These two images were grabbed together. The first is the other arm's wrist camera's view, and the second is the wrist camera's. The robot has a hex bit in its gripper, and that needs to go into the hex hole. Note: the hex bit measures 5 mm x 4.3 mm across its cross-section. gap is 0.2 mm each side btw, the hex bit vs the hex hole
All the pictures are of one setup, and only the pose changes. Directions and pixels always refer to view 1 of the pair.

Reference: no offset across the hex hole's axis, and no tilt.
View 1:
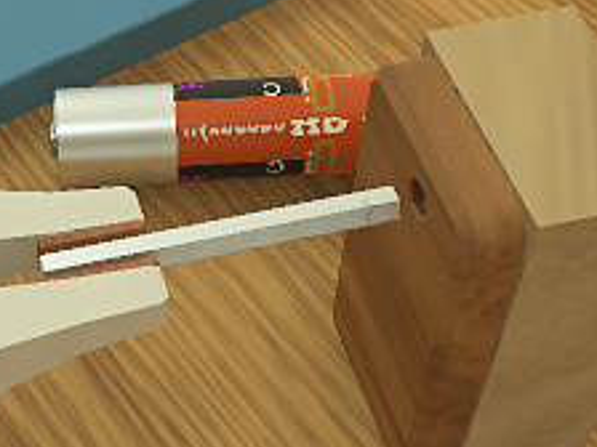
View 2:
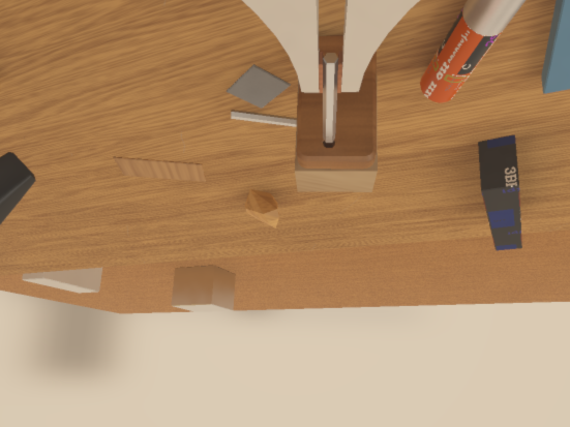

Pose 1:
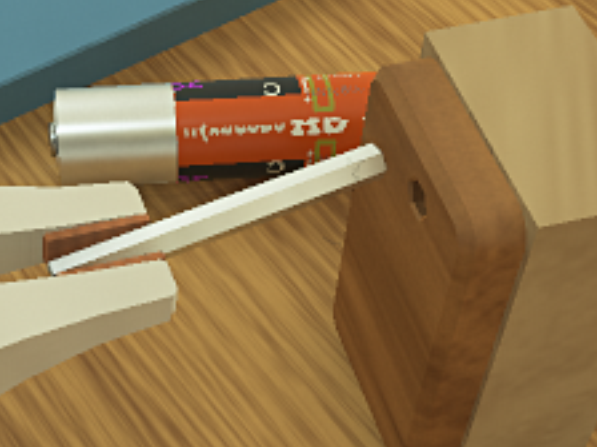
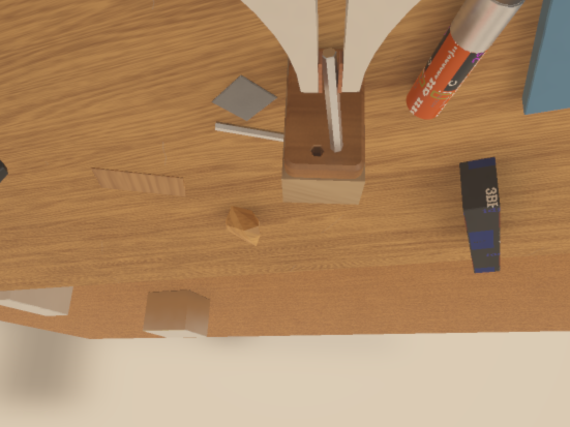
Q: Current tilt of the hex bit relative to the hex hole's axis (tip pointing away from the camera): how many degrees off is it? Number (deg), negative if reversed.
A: 1

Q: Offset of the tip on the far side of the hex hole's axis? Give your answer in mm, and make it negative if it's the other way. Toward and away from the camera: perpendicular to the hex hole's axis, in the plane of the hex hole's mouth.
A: 5.0

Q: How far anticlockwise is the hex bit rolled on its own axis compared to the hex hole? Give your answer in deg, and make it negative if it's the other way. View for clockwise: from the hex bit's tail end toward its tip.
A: 13

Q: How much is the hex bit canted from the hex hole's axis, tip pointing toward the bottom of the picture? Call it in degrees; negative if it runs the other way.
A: -9
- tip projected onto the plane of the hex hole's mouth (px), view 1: (394, 156)

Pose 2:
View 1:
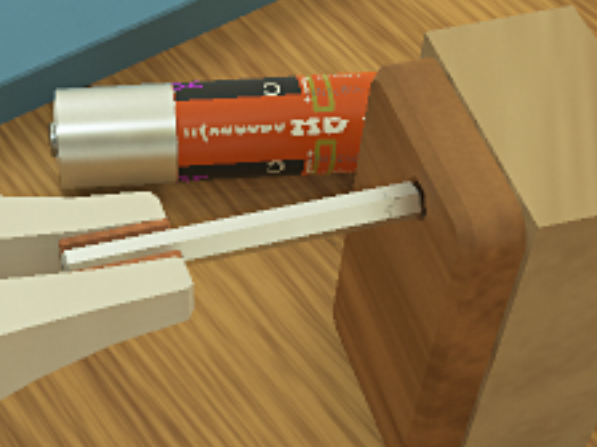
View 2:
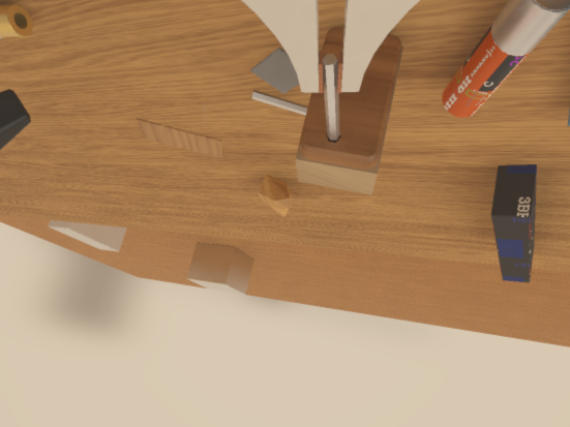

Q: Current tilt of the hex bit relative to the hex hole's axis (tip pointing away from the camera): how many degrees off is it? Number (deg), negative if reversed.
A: 3

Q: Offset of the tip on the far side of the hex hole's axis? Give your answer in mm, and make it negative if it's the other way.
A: 0.1

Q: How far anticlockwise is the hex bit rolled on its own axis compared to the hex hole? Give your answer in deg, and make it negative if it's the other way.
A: 11
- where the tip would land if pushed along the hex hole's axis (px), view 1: (416, 199)

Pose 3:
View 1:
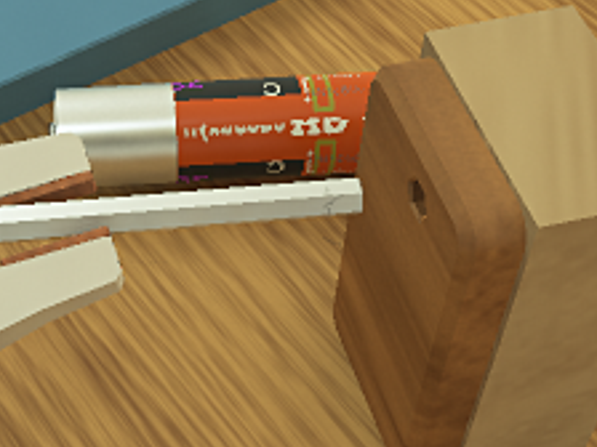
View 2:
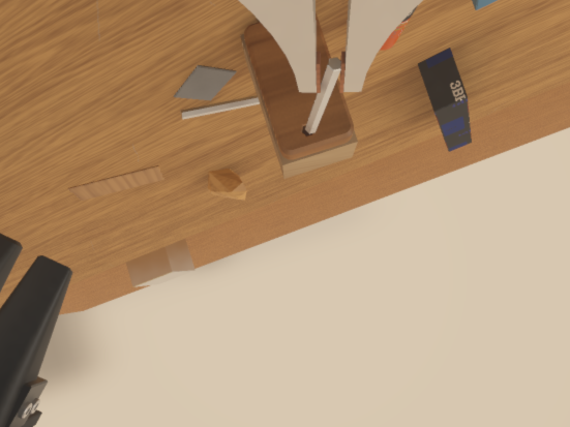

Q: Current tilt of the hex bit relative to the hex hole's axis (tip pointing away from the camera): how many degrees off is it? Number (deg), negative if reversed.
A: -5

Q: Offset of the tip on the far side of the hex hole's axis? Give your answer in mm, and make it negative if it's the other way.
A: -2.1

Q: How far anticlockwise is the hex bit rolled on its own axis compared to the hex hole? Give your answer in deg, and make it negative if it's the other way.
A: -2

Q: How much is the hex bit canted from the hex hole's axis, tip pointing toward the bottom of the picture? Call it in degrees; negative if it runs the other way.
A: 7
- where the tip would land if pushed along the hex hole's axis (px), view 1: (419, 183)

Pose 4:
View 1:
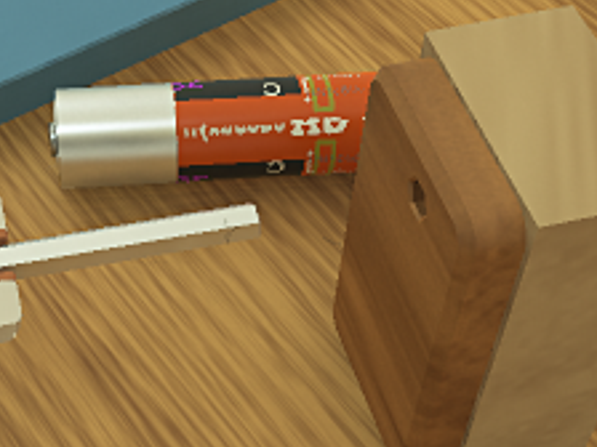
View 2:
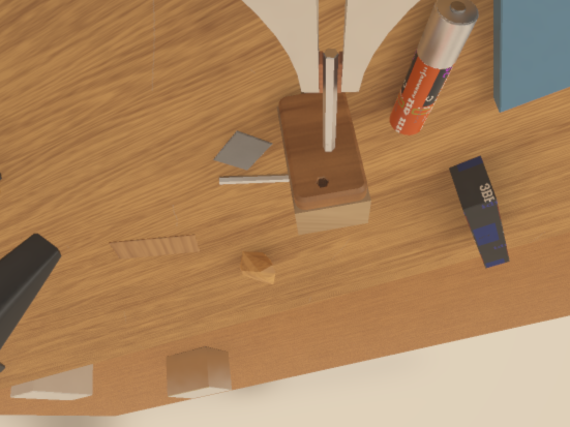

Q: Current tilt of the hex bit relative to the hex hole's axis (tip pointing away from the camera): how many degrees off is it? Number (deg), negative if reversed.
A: 0

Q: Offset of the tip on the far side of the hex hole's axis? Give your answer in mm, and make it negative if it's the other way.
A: 4.3

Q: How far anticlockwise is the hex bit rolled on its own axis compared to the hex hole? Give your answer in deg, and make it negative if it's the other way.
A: -16

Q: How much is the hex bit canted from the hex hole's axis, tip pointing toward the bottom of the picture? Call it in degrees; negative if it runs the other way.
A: 2
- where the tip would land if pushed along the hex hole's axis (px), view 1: (403, 190)
